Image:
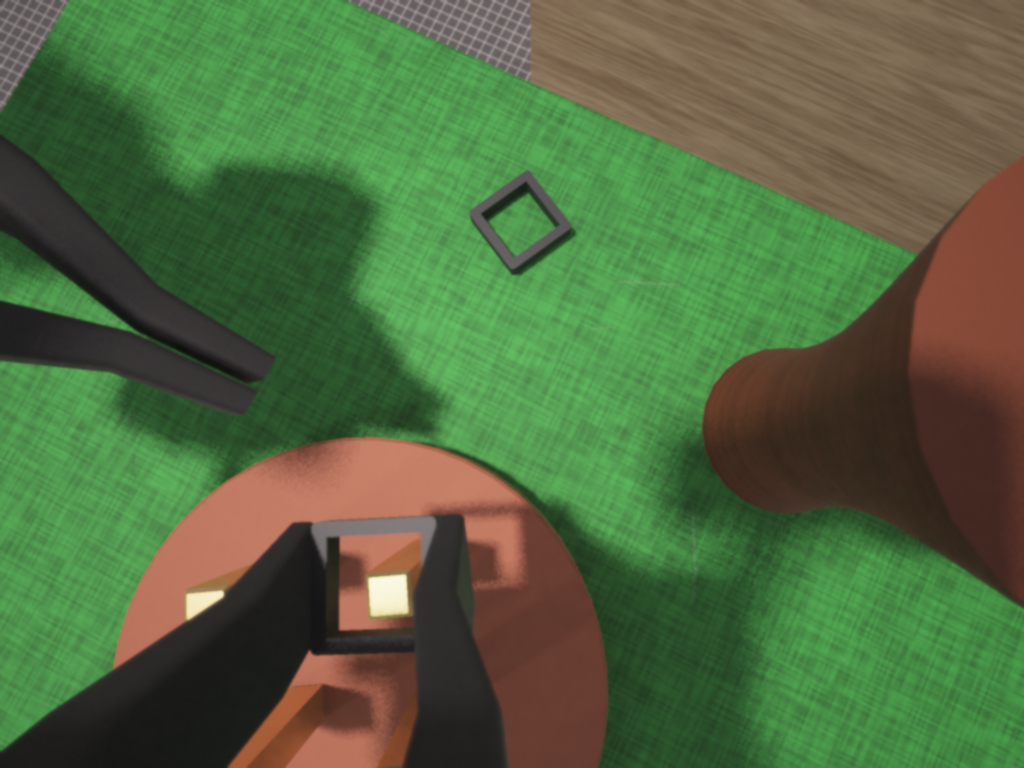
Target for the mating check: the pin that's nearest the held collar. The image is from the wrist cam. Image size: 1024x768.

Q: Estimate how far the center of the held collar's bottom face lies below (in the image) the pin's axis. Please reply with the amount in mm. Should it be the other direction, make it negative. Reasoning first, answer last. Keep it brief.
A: Leading end at [384, 579], pin at [388, 595]
Gap along the axis ≈ 2.6 mm
Pushed straight on, it lands at [387, 577]
Its miss has a component of 18.5 px up in the image
Scale that way ≈ 5.01 px/mm
Offset = 18.5 / 5.01 = 3.7 mm
Answer: -3.7

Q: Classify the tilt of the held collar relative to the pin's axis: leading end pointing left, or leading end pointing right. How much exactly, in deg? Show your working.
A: Leading end at [384, 579]
10 mm back along its center line: [368, 587]
If it were straight, that would be at [371, 590]
The difference has a component of 3.0 px left
At about 5.37 px/mm, that's 3.0 / 5.37 = 0.6 mm
Its rear end leans asin(0.6 / 10) = 3° that way, so its leading end points right
Answer: 3° right

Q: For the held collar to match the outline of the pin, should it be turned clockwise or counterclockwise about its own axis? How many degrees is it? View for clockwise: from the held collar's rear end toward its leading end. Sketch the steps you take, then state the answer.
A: Across its leading end, its midline runs from [384, 517] to [385, 644]
Matched to the pin, that would run from [382, 517] to [387, 644]
So it's rolled about 2° clockwise
Answer: 2° counterclockwise
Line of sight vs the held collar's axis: 18°
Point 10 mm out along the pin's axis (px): [375, 607]
